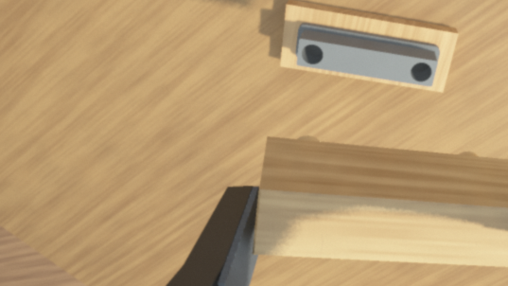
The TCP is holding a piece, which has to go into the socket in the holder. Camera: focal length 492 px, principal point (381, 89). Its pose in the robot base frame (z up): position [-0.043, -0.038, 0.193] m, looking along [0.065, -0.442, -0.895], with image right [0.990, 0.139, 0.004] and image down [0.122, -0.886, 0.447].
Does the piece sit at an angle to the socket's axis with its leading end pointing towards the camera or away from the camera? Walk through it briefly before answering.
If it were straight, the piece would be seen about 34° from end-on
It's seen about 33° from end-on
Its tail end leans 34 - 33 = 1° towards the camera, so its leading end points away from the camera
Final answer: Away
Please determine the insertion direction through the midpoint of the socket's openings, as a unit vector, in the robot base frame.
[0.00, 0.00, -1.00]
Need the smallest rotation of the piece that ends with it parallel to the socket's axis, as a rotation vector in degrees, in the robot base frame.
[3, -7, 0]
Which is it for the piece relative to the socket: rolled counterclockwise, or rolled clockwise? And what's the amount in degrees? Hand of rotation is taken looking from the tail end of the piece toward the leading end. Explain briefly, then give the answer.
Across its leading end, its midline runs from (291, 146) to (478, 163)
Matched to the socket, that would run from (291, 147) to (478, 162)
So it's rolled about 1° clockwise
Final answer: Clockwise, 1°
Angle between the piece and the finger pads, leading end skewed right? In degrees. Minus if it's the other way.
-7
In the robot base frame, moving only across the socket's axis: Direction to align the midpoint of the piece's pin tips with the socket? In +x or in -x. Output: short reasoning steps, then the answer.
Move right ≈ -7.2 mm, along [0.99, 0.12, 0.00]
Move away from the camera ≈ 3.1 mm, along [0.12, -0.99, 0.00]
x: -7.2 × 0.99 + 3.1 × 0.12 = -6.8 mm
Final answer: -x
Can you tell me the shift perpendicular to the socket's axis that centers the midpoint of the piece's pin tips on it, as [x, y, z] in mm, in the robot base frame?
[-6.8, -3.9, 0.0]
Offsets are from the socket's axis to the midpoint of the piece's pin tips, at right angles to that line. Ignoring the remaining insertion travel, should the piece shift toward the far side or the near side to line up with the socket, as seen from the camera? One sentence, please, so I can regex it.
It should shift toward the far side.
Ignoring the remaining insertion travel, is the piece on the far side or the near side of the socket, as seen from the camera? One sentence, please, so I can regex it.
It is on the near side.
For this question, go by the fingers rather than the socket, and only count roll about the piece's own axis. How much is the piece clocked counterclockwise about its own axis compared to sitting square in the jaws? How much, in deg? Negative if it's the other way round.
-14
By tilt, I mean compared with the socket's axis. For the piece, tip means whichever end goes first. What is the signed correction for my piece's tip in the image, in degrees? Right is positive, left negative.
7°
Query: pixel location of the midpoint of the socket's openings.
(367, 63)
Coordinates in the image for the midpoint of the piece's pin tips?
(388, 155)
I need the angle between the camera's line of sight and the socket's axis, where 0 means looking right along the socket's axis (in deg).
24°
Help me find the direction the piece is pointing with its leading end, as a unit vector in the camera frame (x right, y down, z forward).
[-0.13, -0.42, 0.90]
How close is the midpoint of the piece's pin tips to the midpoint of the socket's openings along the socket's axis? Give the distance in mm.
69.0 mm
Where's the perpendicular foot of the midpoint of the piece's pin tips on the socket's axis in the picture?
(361, 164)
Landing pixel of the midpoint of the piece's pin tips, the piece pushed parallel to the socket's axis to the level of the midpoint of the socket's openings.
(385, 56)
